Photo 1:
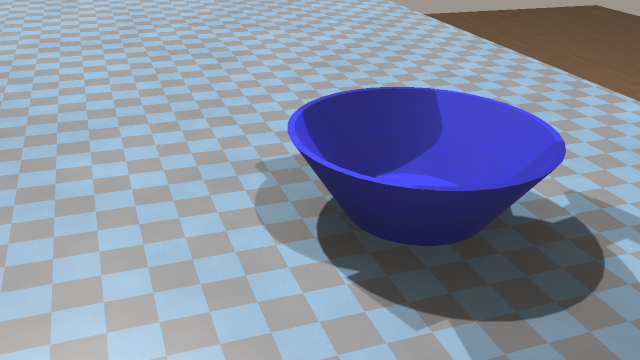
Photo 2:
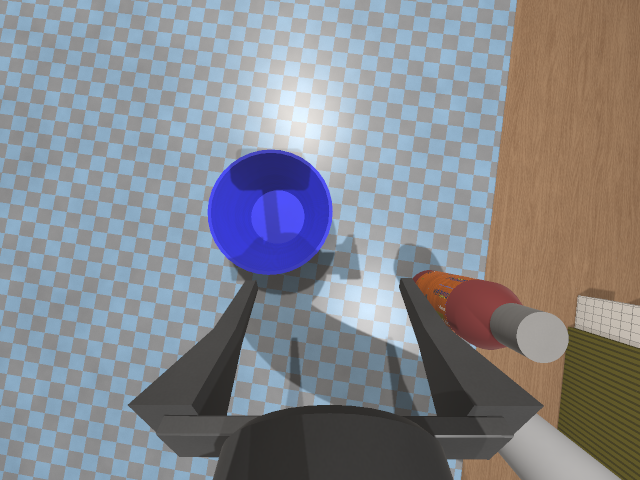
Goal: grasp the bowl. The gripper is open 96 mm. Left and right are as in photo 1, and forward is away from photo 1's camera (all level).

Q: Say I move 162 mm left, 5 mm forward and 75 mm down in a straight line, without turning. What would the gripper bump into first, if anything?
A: Nothing
